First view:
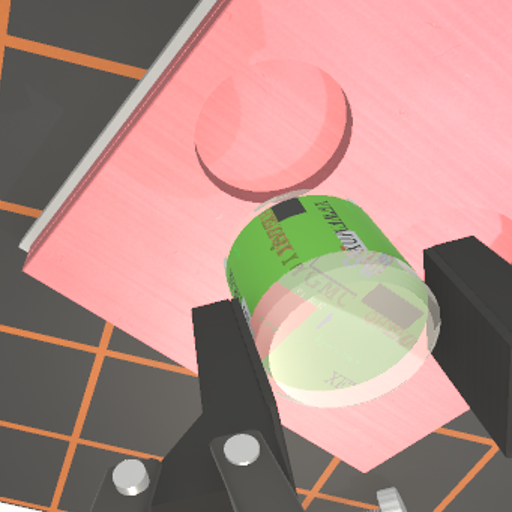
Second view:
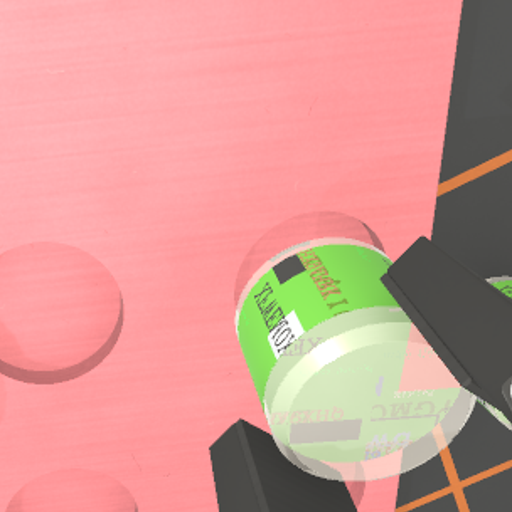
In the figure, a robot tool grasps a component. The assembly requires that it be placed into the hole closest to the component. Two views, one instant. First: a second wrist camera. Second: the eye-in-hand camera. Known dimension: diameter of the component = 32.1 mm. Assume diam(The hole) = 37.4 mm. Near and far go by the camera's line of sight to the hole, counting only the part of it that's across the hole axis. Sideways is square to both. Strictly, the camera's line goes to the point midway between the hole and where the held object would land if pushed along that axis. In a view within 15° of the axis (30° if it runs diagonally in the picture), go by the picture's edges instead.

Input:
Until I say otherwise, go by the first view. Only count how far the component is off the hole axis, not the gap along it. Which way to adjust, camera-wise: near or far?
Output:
Near.
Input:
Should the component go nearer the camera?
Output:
Yes
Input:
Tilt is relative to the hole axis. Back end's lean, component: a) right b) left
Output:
a
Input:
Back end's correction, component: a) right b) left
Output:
b
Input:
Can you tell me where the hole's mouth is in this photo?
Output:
(271, 136)
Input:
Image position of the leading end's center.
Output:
(295, 251)
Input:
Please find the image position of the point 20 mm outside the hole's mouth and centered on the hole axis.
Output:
(284, 172)
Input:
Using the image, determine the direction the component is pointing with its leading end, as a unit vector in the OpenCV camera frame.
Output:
[-0.02, -0.52, 0.85]
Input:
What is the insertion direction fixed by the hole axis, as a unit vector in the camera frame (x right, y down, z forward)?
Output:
[0.10, -0.56, 0.83]
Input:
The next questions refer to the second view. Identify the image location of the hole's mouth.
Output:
(311, 286)
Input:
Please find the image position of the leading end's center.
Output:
(315, 307)
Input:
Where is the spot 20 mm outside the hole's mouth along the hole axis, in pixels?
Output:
(345, 323)
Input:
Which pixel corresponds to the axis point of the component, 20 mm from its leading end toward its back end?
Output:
(350, 368)
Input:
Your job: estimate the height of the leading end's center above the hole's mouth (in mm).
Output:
29.6 mm
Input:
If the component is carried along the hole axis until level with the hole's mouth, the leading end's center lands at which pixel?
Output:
(267, 253)
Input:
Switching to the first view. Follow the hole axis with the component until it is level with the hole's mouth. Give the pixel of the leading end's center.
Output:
(276, 188)
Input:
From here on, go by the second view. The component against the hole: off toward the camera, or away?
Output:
toward the camera
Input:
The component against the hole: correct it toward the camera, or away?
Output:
away
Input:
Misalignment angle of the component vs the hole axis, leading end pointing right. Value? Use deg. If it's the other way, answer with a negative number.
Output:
7.0
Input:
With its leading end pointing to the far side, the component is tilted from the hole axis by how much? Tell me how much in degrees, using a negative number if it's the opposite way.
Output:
-1.9
